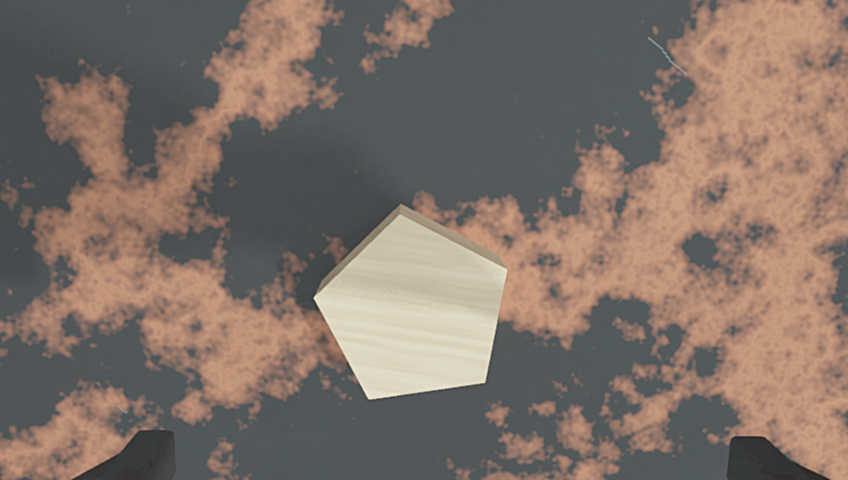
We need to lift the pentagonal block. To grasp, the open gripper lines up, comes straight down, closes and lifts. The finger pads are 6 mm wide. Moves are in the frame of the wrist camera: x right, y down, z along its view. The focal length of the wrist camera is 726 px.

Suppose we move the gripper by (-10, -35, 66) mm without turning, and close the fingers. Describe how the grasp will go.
It's held firmly, and lifts cleanly.

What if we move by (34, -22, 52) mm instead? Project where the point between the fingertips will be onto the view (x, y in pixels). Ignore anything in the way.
(576, 308)

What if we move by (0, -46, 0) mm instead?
(454, 206)
